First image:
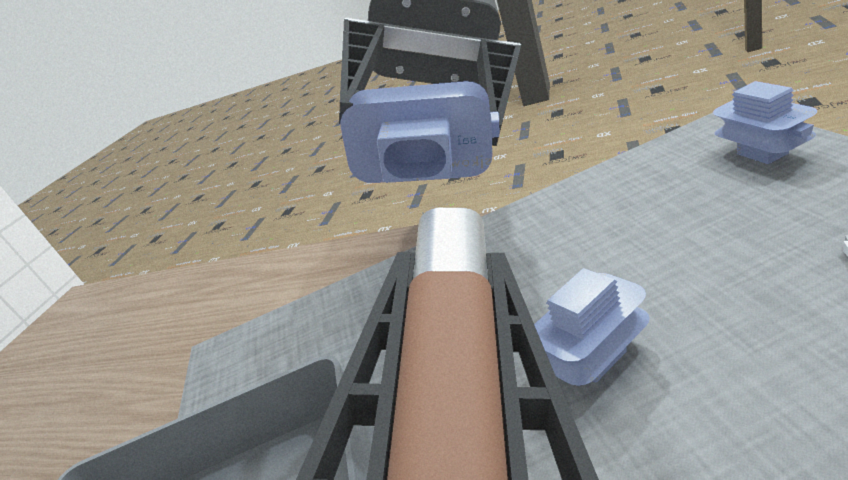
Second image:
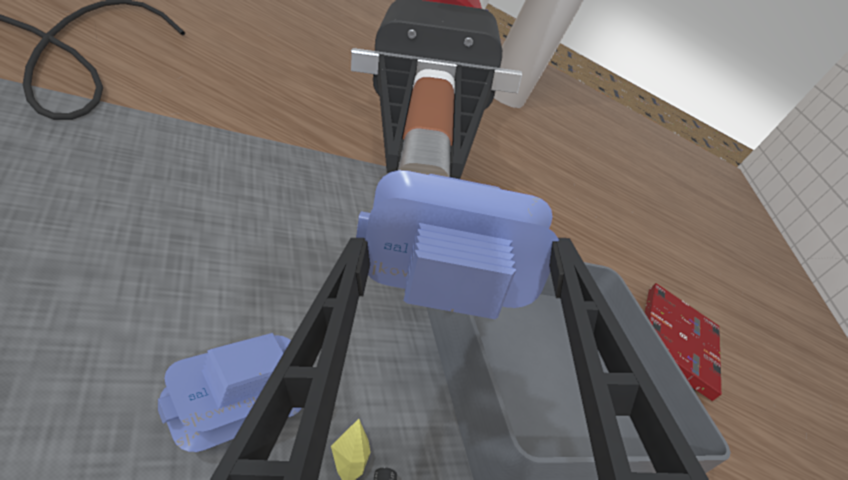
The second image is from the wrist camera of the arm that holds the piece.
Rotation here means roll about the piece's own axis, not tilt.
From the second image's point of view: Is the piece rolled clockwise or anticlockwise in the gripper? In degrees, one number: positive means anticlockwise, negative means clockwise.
-13
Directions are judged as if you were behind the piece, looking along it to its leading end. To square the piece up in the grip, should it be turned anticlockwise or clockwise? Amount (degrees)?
13 degrees anticlockwise
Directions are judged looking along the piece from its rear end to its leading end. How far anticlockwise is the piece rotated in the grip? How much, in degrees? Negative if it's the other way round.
-13
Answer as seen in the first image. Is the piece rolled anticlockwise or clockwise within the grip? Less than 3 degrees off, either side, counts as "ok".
anticlockwise
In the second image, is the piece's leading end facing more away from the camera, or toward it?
away
